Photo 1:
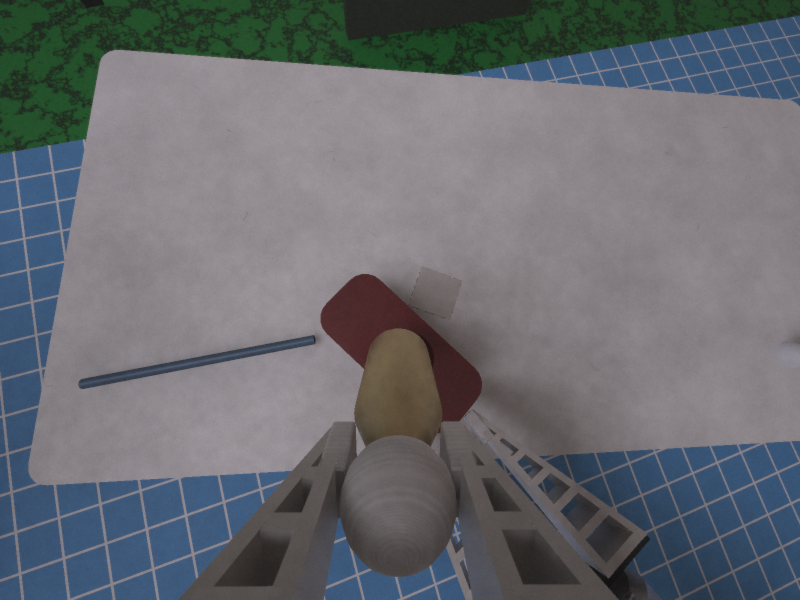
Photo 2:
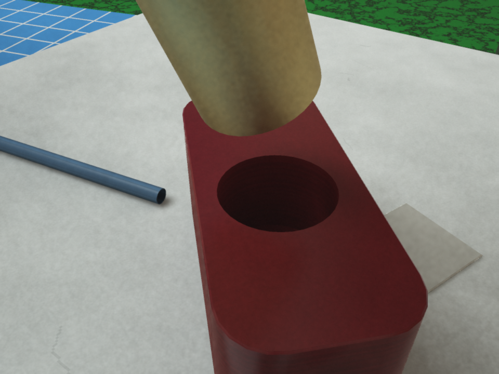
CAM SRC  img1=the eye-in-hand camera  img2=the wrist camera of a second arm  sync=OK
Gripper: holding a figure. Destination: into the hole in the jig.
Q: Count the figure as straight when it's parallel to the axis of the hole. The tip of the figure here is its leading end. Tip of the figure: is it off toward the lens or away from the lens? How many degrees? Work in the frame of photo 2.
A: Away from the lens, 16.6°

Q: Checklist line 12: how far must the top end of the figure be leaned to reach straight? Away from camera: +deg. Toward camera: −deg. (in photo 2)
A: 16.6°

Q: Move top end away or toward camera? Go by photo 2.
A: away

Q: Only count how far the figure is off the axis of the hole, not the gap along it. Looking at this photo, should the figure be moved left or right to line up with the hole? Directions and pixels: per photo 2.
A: It should be moved right.

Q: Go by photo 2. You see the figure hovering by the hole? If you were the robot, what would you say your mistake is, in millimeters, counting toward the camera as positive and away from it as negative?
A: -5.4 mm

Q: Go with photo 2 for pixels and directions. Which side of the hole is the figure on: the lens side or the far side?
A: the far side

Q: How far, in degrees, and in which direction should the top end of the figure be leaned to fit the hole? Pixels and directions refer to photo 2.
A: 16.6° to the right
